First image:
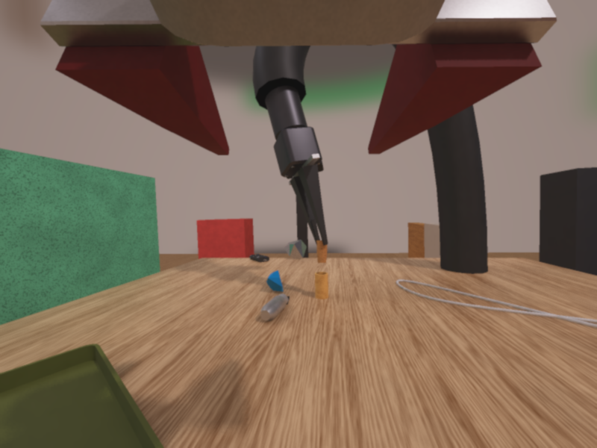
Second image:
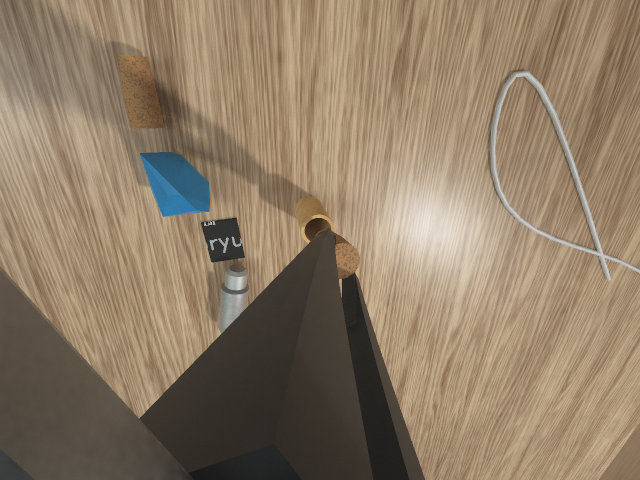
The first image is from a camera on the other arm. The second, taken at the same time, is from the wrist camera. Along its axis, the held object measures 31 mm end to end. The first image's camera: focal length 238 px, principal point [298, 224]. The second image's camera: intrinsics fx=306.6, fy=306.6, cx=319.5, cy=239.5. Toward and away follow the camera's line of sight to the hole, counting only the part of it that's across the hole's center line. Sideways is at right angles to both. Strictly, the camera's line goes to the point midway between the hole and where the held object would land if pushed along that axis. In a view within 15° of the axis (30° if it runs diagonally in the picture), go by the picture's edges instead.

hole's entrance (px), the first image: [321, 273]
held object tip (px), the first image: [321, 262]
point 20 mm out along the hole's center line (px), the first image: [320, 259]
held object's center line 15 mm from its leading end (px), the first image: [321, 251]
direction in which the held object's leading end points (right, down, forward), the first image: [-0.02, 0.99, -0.11]
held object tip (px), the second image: [325, 240]
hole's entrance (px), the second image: [317, 230]
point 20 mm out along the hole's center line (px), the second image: [324, 246]
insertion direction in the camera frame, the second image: [-0.18, -0.42, 0.89]
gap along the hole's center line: 15.0 mm
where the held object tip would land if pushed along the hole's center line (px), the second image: [320, 229]
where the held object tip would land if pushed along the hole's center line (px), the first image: [322, 273]
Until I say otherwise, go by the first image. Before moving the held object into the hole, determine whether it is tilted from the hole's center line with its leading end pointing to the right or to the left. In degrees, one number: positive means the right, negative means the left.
-2
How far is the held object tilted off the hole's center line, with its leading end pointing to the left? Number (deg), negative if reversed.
2
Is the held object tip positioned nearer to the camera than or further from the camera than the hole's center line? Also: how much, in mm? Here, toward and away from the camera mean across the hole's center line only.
0.8 mm further
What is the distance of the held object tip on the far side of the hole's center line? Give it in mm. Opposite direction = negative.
0.8
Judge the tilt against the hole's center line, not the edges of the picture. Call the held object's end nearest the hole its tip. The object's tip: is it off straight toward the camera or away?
Toward, by 9°.
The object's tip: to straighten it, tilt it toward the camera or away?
Away, by 9°.
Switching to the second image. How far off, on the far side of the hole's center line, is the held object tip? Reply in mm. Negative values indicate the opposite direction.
-0.3
